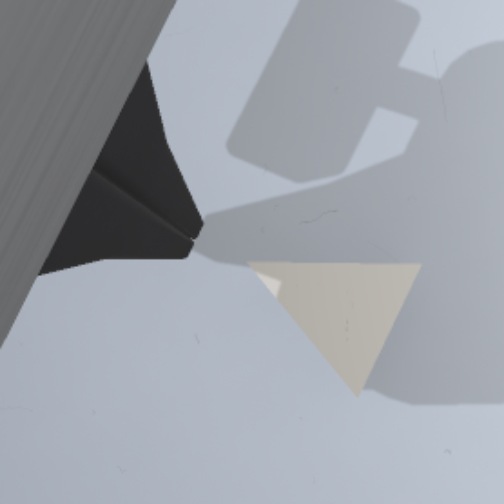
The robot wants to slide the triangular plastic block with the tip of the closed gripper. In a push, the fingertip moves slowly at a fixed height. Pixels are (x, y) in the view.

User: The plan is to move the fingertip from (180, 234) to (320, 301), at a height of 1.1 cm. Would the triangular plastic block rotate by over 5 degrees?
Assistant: No.
